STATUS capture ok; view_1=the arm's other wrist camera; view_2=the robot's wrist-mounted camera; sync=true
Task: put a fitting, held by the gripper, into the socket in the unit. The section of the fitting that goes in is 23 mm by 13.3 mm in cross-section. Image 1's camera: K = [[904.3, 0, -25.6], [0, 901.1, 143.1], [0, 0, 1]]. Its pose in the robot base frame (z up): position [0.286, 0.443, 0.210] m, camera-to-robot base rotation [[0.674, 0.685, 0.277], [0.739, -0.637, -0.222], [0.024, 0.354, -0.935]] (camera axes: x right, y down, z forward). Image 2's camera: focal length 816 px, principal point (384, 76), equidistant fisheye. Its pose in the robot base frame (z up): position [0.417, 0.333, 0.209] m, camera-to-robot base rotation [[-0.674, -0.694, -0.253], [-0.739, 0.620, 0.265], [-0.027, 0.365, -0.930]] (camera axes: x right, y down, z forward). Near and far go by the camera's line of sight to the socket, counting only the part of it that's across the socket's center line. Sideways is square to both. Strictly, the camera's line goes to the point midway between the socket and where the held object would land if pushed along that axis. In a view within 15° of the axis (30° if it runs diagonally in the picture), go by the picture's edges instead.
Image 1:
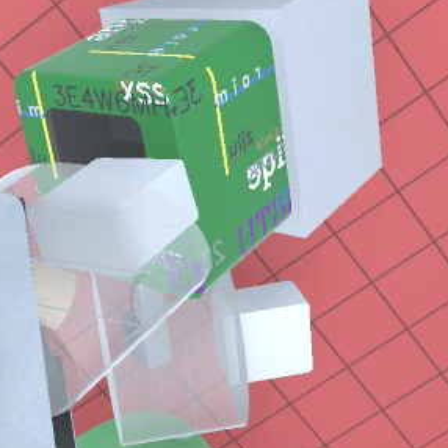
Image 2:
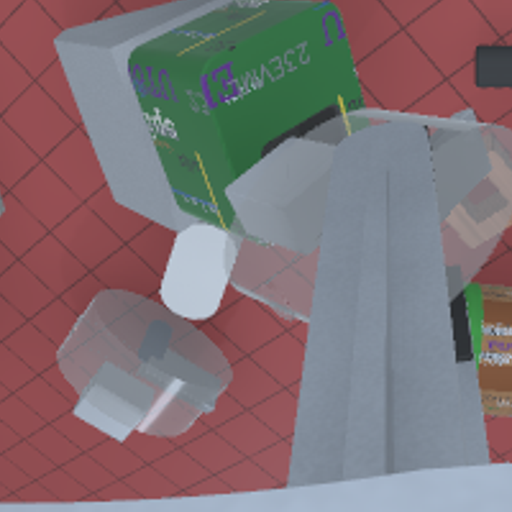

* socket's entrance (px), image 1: (96, 148)
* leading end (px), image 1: (147, 185)
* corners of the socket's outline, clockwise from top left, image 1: (46, 110), (136, 121), (148, 189), (60, 173)
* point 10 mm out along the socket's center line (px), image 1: (67, 167)
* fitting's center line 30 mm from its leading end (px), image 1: (54, 257)
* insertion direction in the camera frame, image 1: [0.71, -0.40, 0.58]
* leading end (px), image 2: (267, 184)
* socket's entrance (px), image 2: (308, 154)
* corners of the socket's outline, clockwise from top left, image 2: (262, 149), (336, 104), (351, 158), (280, 205)
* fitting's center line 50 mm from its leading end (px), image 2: (416, 224)
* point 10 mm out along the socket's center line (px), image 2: (334, 160)
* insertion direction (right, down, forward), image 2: [-0.70, -0.09, 0.70]
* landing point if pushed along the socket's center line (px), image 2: (250, 178)
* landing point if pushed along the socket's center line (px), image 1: (167, 171)
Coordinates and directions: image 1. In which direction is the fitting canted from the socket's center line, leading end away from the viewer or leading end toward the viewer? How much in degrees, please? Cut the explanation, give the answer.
toward, 1°
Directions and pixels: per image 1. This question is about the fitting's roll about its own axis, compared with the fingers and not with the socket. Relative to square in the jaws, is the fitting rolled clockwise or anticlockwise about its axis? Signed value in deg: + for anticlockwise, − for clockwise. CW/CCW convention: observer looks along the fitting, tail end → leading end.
7
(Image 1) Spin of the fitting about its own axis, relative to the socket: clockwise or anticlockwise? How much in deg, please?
anticlockwise, 7°
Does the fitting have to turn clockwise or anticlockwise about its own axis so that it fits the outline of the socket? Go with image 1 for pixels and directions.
clockwise
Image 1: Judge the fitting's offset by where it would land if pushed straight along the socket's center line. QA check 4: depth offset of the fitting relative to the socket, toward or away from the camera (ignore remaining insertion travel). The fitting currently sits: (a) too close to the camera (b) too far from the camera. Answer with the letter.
a
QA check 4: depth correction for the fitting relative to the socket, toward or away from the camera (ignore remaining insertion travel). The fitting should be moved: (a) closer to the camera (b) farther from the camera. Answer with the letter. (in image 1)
b
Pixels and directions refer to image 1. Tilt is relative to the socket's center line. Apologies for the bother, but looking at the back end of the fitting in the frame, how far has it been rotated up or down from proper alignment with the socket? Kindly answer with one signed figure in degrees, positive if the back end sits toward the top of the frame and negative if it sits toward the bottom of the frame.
-2°
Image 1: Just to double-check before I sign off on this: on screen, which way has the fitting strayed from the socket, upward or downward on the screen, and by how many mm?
Downward, 13 mm
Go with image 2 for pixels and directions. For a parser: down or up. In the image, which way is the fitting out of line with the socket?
down
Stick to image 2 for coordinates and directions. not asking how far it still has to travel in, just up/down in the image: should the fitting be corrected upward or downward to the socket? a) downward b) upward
b
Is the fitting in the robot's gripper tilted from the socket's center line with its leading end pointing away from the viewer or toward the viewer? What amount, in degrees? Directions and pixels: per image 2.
away, 1°
